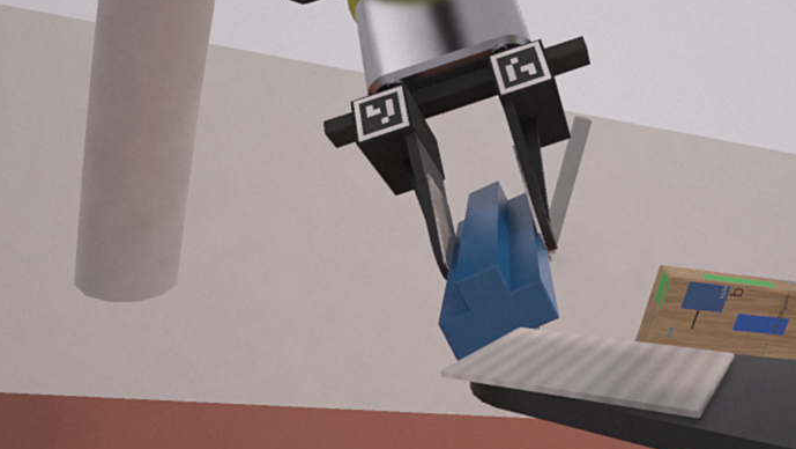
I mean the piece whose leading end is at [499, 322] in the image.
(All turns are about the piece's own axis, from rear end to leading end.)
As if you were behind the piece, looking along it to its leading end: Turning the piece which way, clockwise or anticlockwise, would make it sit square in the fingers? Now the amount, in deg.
anticlockwise, 6 degrees

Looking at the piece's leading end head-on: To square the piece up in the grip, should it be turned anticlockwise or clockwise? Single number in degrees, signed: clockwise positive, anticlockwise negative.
6

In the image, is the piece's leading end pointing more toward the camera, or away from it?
toward
